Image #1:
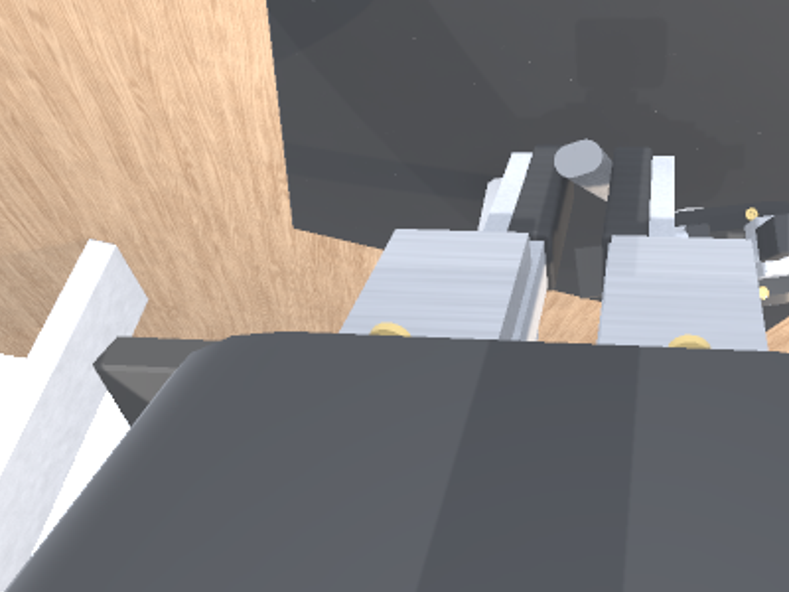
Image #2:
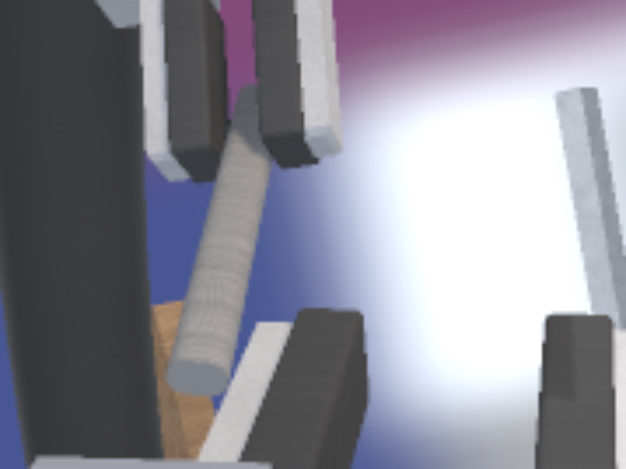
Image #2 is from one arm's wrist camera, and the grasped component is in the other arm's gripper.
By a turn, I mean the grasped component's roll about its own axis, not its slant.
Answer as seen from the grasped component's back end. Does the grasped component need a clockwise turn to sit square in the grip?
Yes
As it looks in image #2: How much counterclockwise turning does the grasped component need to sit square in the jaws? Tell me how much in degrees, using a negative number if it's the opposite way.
19
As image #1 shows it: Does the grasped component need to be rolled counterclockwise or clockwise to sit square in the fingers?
Clockwise
